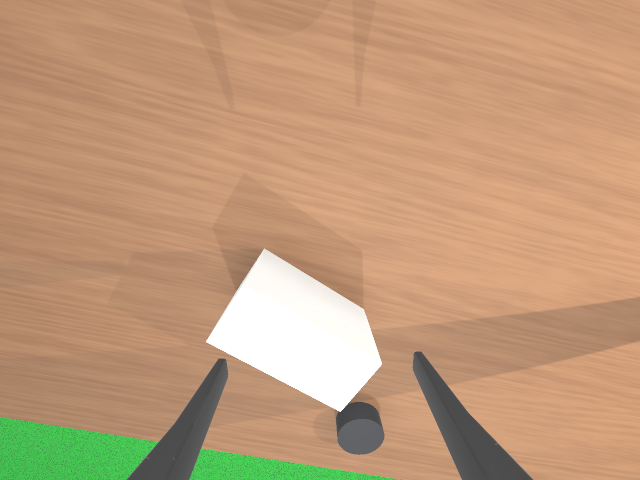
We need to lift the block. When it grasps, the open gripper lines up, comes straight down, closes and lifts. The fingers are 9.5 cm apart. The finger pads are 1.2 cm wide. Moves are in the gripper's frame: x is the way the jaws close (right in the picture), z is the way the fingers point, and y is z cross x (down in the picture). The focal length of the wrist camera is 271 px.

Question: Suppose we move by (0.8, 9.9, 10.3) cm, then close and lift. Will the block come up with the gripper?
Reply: No

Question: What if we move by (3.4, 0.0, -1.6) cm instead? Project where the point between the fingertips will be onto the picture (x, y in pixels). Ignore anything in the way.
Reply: (395, 385)

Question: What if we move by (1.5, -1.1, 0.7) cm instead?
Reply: (348, 335)

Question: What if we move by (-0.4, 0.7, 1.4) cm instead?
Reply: (313, 356)
